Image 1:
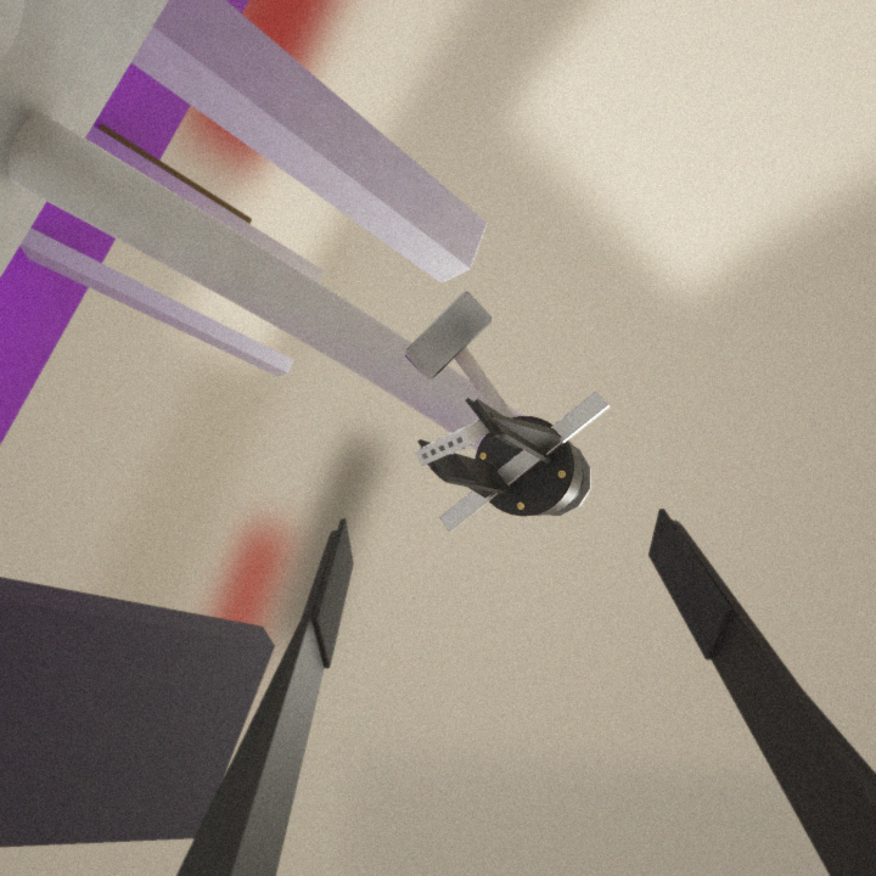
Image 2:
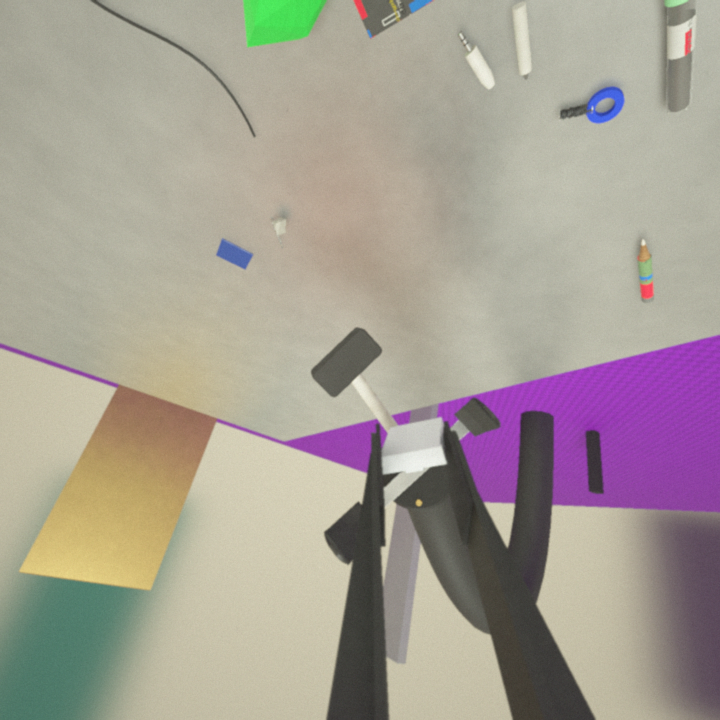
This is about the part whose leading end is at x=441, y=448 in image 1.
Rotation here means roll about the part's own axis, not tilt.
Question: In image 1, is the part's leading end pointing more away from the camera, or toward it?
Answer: Toward

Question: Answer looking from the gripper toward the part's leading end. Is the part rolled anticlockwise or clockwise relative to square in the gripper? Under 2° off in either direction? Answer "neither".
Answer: Anticlockwise

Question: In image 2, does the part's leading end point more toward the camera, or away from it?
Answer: Away
